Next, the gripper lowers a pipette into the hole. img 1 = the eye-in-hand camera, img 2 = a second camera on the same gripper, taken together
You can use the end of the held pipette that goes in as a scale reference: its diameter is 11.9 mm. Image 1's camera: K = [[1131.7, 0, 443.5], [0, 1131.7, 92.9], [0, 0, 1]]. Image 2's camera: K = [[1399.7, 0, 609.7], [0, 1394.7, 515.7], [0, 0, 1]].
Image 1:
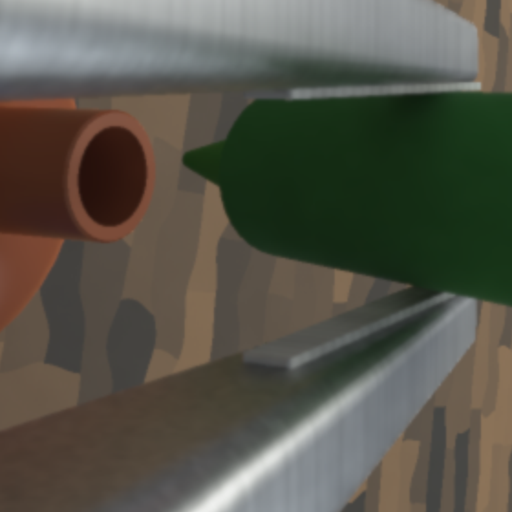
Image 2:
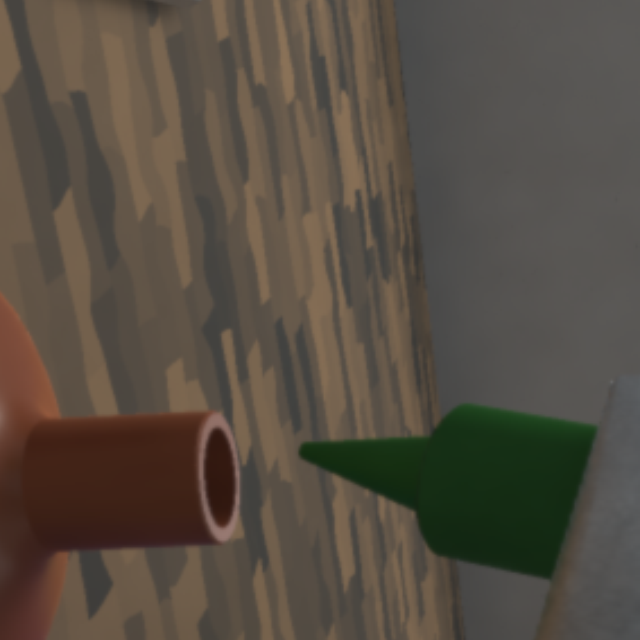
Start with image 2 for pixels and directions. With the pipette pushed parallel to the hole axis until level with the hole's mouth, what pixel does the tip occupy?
x=218, y=454

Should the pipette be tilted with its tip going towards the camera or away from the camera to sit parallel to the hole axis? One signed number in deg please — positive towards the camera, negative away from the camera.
18

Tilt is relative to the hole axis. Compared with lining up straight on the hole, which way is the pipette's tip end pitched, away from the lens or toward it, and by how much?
Away from the lens, 18°

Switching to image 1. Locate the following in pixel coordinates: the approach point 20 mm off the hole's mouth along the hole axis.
x=233, y=183

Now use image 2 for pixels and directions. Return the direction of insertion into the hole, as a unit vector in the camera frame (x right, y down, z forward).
[-1.00, 0.04, 0.03]

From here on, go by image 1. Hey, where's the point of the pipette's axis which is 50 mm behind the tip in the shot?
x=445, y=189

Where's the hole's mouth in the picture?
x=113, y=176

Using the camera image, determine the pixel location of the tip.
x=190, y=159

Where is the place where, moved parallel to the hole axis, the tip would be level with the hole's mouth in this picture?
x=121, y=155

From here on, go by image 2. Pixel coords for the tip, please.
x=303, y=450

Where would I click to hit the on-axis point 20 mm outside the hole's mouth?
x=365, y=471

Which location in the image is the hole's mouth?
x=220, y=477

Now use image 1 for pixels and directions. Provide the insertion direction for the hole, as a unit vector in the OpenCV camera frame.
[-0.91, -0.02, 0.42]

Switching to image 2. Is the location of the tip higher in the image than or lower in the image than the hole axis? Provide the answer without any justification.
Higher

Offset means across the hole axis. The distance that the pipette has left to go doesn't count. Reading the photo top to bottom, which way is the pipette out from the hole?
Toward the top

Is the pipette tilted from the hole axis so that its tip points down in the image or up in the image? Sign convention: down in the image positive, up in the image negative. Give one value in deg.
-12

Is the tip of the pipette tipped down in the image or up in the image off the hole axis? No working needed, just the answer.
Up
